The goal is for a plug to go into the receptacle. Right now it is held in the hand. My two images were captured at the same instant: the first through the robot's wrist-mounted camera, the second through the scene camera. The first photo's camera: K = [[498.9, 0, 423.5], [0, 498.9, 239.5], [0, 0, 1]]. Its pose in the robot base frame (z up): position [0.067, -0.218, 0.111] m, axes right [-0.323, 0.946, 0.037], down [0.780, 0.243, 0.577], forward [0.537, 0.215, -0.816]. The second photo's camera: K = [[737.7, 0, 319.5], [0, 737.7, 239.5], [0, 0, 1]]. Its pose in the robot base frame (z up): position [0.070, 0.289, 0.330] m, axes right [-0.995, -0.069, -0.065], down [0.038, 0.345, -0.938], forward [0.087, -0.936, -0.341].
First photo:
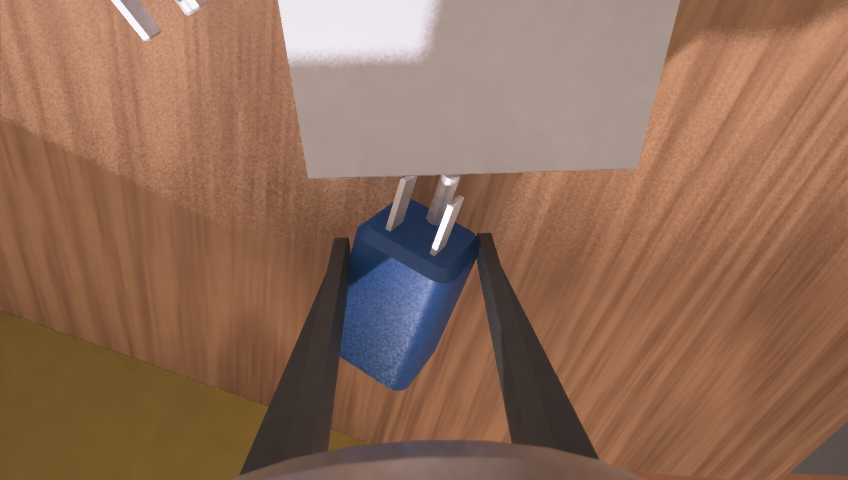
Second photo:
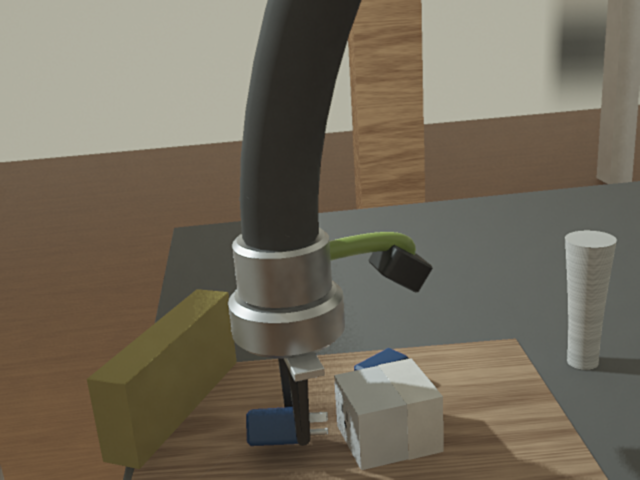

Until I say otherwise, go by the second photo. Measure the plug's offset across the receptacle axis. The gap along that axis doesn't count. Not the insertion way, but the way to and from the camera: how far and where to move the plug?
1 mm farther from the camera

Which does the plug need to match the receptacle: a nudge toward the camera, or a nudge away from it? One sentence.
It needs a nudge away from the camera.

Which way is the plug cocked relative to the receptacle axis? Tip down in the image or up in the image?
Down

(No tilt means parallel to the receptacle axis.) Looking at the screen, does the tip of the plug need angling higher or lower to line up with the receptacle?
Higher

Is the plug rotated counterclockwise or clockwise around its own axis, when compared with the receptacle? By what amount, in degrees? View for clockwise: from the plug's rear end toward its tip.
Counterclockwise, 30°

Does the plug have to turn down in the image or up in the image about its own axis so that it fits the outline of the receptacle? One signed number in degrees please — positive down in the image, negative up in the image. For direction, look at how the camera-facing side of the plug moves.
30

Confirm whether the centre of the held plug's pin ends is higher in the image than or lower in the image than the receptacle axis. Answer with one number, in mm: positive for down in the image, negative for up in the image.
1

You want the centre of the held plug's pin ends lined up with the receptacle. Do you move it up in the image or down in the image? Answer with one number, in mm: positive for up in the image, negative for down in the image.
1

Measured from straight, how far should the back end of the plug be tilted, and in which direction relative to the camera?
15°, toward the camera
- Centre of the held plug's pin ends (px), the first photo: [442, 180]
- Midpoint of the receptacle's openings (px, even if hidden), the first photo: [434, 123]
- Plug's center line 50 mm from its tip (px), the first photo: [390, 324]
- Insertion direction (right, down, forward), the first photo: [-0.01, -0.82, -0.58]
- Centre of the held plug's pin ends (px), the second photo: [327, 423]
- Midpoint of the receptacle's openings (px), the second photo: [344, 418]
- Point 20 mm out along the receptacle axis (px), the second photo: [319, 423]
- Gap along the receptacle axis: 14 mm
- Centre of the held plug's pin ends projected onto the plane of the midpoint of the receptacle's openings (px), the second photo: [345, 419]
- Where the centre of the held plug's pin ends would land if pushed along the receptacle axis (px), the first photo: [442, 123]

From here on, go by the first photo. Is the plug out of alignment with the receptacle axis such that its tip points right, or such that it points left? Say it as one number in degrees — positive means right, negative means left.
17

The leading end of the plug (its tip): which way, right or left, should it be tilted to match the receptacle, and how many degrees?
Left, 17°
